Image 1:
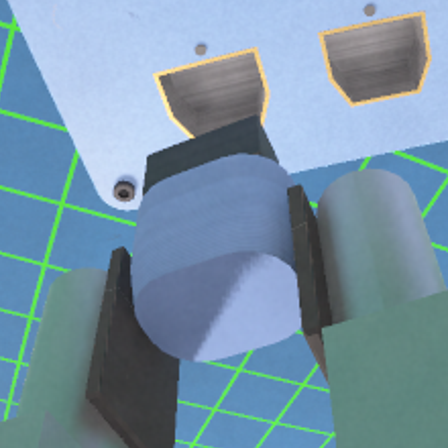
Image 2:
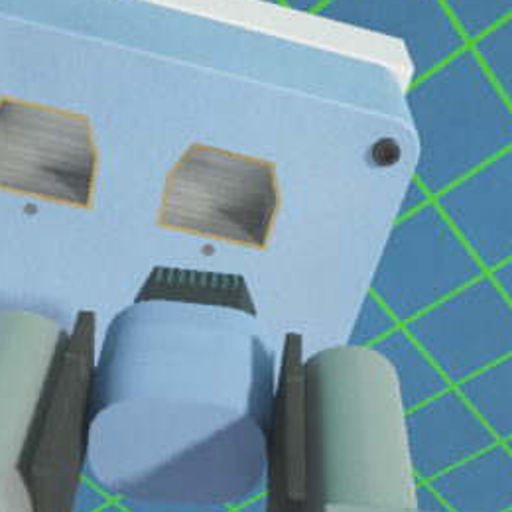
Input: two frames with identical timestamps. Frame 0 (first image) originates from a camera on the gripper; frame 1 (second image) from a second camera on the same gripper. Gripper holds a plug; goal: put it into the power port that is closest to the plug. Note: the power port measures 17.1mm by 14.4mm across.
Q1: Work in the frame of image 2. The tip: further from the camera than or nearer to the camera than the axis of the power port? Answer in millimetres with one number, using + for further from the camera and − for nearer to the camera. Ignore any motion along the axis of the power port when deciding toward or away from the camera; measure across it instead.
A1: 3

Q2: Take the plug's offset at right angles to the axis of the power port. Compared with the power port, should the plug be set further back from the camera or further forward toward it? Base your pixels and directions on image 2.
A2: Further forward
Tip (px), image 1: [221, 171]
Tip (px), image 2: [195, 312]

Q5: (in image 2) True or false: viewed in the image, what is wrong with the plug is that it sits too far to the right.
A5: False

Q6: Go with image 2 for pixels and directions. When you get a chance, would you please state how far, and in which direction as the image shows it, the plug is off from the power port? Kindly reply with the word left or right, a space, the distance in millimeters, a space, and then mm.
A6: left 2 mm
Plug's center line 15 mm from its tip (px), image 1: [221, 238]
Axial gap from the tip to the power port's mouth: 29 mm
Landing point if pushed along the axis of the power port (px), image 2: [207, 213]
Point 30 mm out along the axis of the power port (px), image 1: [216, 198]
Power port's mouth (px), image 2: [222, 196]
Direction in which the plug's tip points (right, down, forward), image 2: [-0.01, -0.58, 0.82]
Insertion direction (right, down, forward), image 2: [-0.01, -0.58, 0.82]
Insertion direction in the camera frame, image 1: [-0.01, -0.70, 0.71]
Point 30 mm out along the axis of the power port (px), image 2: [212, 299]

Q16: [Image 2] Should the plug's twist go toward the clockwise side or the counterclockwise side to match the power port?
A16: clockwise

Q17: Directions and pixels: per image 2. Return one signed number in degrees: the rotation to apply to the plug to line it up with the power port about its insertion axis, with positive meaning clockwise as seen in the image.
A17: 8
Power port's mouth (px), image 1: [216, 98]
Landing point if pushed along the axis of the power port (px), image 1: [220, 79]
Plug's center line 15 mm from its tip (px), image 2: [186, 381]
